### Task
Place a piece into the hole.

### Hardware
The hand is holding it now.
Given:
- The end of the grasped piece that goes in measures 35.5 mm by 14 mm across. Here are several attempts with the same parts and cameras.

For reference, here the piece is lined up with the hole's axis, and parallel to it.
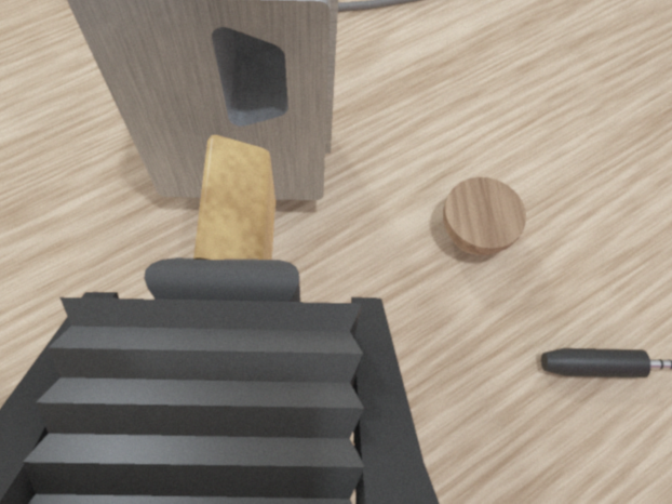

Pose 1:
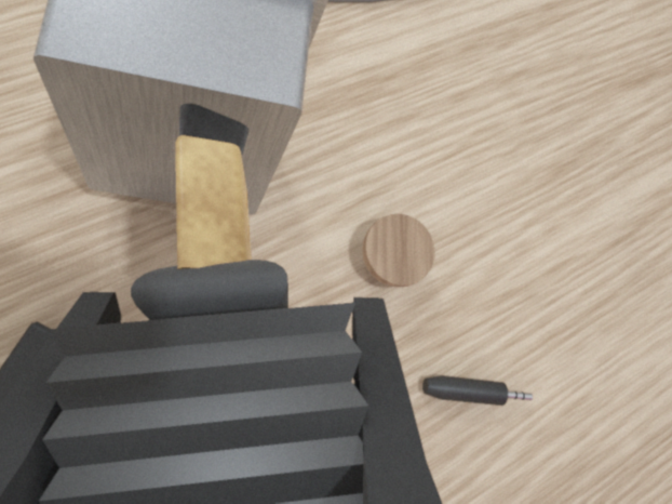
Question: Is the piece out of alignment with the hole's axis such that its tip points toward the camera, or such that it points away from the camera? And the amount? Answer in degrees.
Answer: away, 7.5°
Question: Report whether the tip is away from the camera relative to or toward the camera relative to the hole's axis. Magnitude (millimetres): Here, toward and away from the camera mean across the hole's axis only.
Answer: toward, 15.9 mm
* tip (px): (215, 169)
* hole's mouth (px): (212, 140)
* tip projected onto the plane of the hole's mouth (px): (223, 116)

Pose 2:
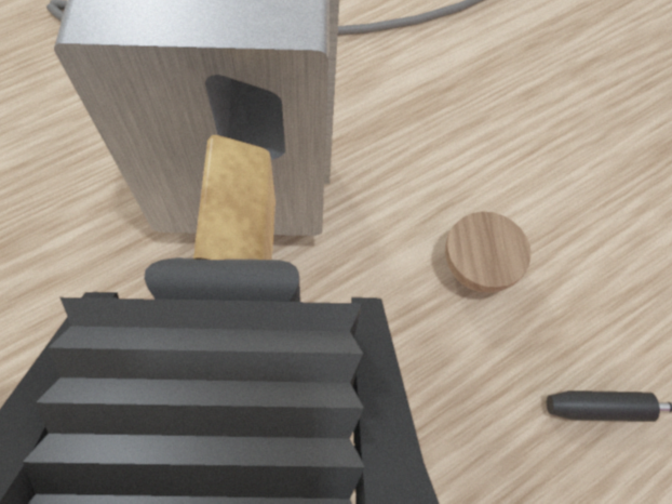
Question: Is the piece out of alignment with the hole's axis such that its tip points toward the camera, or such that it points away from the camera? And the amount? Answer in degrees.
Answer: 0.0°
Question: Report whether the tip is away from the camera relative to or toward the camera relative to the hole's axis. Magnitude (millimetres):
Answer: toward, 0.3 mm
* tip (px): (246, 175)
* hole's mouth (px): (249, 126)
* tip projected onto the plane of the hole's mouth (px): (250, 126)

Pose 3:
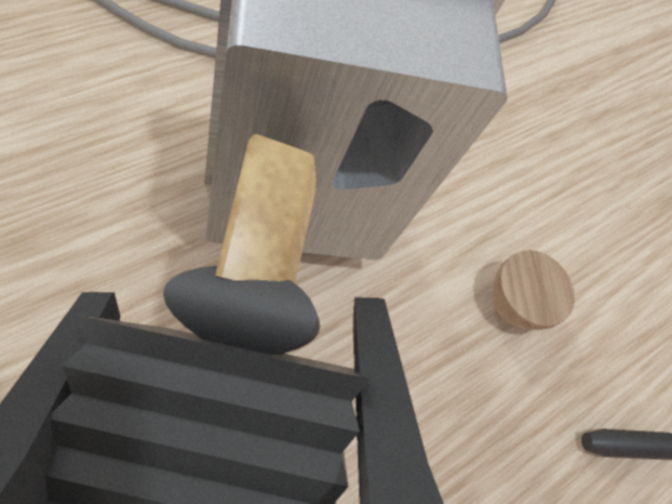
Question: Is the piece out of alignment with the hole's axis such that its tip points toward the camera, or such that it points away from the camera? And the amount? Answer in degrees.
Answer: toward, 15.0°
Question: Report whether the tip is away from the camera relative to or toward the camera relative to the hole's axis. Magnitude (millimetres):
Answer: toward, 6.1 mm
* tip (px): (288, 164)
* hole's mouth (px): (382, 153)
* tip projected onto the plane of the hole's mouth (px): (289, 138)
